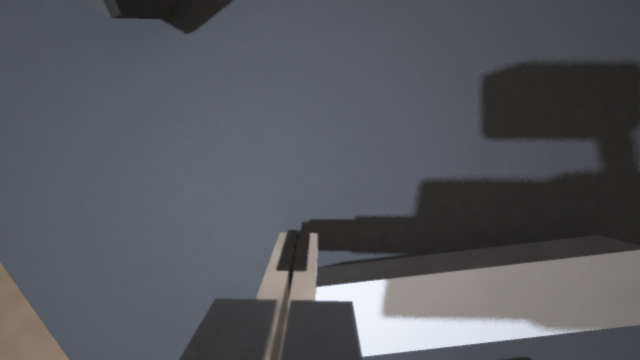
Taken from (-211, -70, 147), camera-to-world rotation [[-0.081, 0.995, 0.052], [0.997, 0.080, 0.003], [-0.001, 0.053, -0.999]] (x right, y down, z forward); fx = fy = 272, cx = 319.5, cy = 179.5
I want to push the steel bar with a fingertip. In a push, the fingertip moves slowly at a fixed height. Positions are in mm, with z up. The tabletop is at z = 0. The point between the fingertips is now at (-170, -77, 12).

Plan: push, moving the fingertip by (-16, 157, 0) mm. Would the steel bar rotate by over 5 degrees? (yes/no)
no
